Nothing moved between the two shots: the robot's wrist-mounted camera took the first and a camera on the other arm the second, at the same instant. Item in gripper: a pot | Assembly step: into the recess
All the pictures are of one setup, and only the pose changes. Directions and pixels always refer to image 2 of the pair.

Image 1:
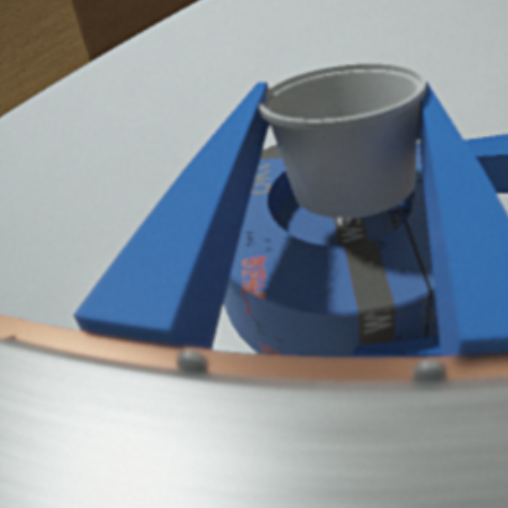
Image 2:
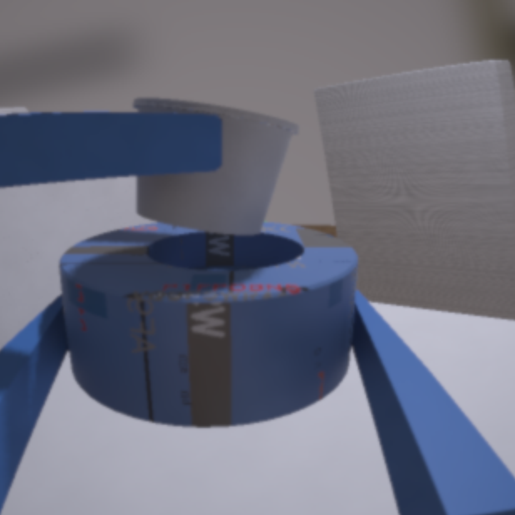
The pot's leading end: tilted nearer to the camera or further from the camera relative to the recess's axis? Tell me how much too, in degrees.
Nearer, 4 degrees

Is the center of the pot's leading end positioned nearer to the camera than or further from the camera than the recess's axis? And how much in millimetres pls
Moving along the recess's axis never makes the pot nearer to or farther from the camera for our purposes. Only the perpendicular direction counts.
Nearer, 3 mm

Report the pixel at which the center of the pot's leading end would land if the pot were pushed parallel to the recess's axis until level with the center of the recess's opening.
(199, 250)

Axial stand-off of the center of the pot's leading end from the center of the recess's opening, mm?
9 mm

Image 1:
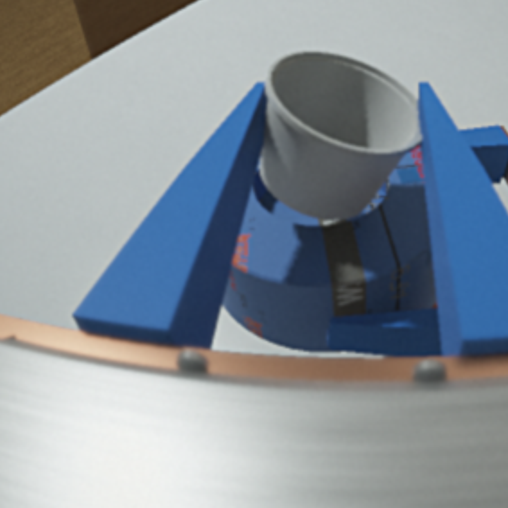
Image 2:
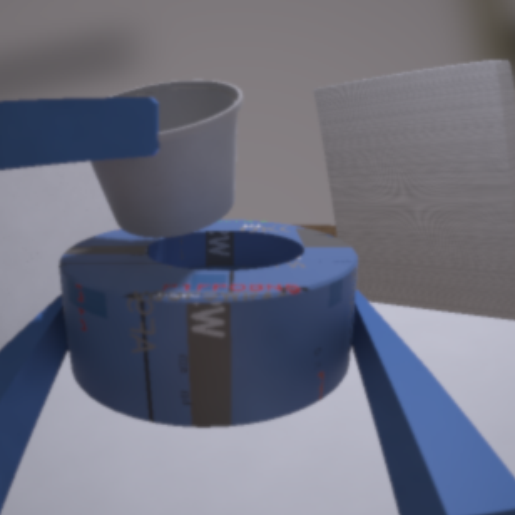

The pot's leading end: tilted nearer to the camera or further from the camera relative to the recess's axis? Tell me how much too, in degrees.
Further, 19 degrees

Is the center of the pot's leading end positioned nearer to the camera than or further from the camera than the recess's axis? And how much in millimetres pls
Further, 3 mm

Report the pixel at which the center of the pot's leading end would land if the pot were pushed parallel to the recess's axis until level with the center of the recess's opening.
(175, 245)

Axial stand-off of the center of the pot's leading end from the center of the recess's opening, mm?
13 mm

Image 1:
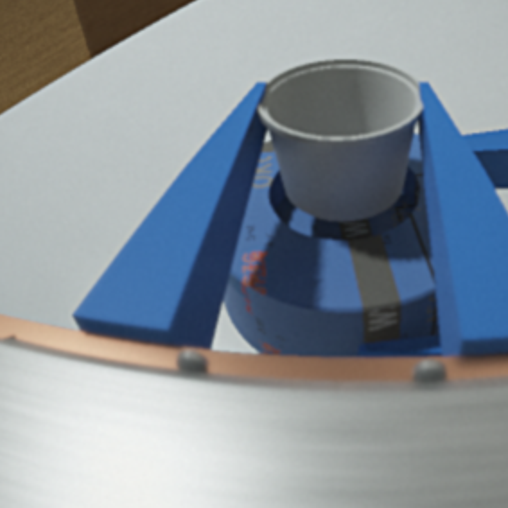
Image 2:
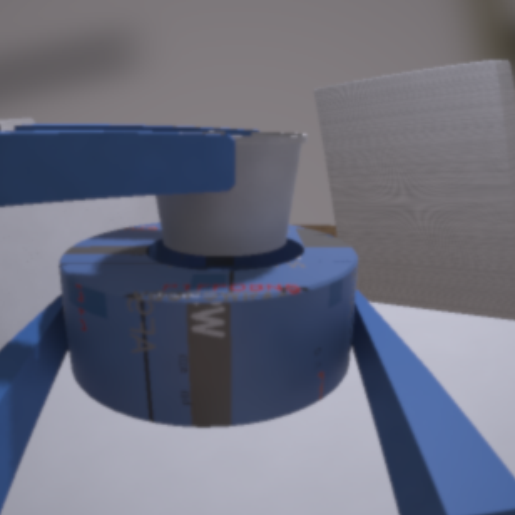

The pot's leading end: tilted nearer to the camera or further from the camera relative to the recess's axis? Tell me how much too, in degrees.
0 degrees

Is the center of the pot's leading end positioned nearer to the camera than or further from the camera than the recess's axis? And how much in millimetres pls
0 mm

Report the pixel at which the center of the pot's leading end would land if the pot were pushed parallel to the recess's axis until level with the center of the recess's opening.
(224, 247)

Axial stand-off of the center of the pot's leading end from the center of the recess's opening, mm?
2 mm

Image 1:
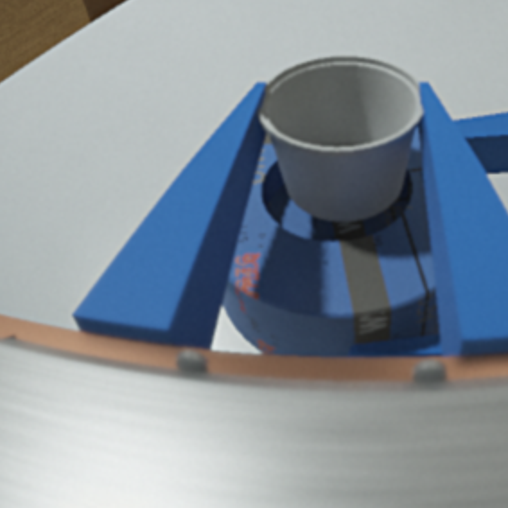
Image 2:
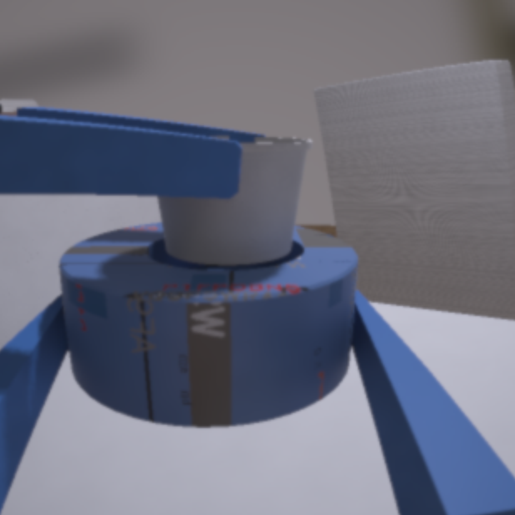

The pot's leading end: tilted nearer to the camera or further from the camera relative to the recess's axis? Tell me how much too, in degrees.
0 degrees

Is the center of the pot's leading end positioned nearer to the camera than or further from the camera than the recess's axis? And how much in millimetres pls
Nearer, 3 mm

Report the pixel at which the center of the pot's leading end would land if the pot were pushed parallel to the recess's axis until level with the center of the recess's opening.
(228, 249)

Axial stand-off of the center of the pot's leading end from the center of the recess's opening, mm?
1 mm

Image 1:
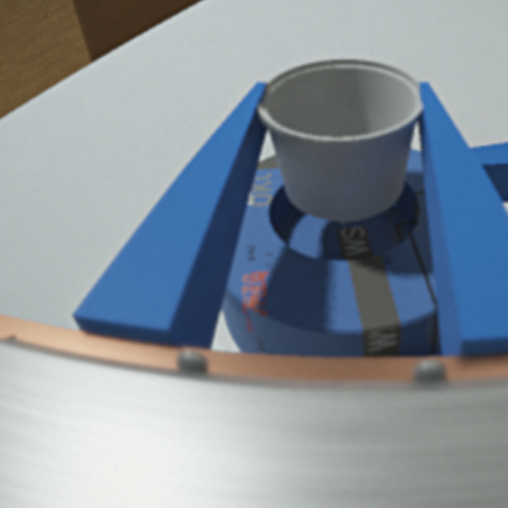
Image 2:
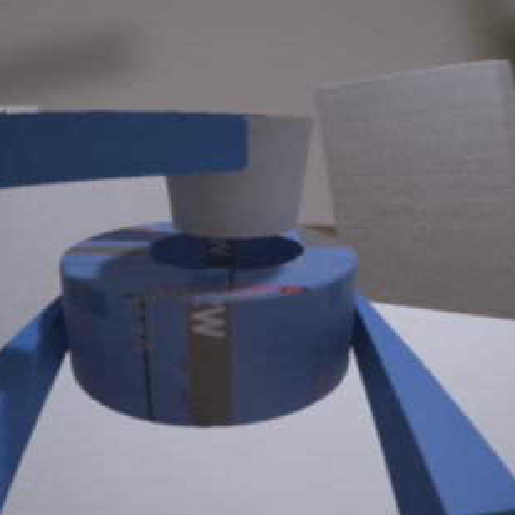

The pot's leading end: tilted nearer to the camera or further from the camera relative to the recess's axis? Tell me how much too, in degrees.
0 degrees

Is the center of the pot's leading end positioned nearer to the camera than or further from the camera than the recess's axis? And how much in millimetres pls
Nearer, 1 mm

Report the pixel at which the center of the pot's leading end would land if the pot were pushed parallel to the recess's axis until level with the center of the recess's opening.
(235, 248)

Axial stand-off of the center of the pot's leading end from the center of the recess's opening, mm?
7 mm
